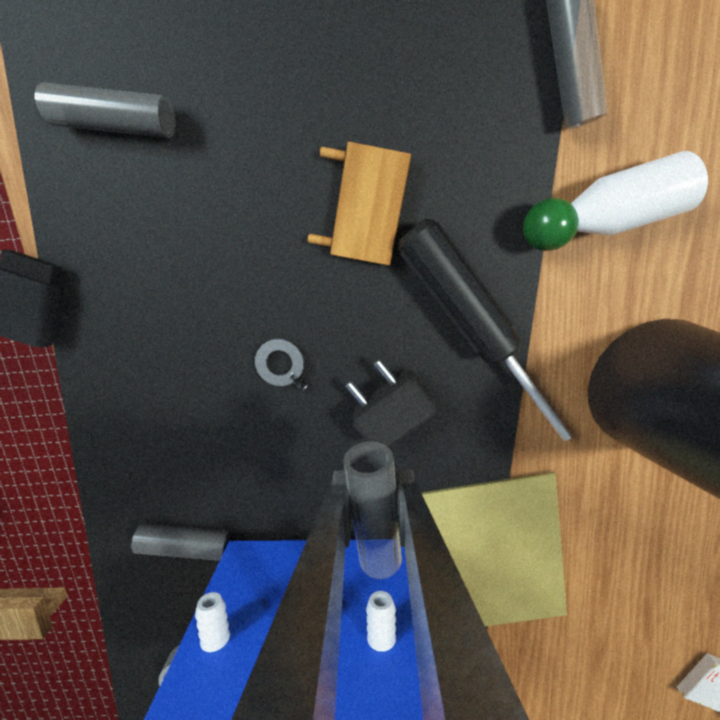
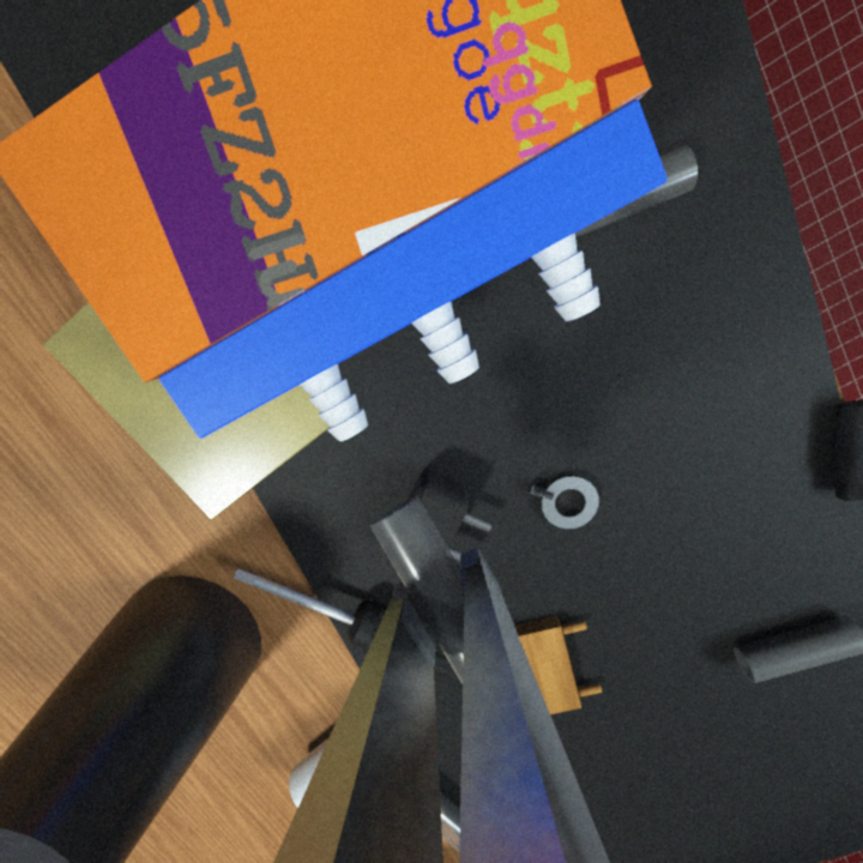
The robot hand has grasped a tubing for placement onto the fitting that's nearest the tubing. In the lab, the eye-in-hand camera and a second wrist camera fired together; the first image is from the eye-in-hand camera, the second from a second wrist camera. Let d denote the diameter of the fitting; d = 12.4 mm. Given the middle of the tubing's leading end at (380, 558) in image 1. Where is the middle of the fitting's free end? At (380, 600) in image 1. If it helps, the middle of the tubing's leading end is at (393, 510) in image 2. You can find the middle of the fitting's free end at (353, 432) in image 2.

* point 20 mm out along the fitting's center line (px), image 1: (380, 561)
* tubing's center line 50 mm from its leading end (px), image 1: (369, 466)
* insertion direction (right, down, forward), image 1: [0.03, 0.96, 0.26]
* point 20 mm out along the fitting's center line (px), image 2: (386, 488)
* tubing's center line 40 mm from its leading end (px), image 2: (462, 627)
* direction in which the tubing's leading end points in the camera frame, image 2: [-0.51, -0.86, 0.04]
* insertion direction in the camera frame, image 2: [-0.47, -0.85, -0.22]
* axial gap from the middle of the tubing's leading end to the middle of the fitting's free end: 25.6 mm
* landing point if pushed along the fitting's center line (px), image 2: (349, 437)
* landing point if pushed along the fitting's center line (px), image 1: (381, 610)
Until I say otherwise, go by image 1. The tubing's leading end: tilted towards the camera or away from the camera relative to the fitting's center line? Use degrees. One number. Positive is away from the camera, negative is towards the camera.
15
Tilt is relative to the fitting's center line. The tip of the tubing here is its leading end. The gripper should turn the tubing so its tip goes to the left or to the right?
So the tip goes to the left.
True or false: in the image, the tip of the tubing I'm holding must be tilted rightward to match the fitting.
False
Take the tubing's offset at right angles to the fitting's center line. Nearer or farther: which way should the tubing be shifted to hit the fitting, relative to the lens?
Farther
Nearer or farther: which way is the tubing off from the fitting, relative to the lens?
Nearer
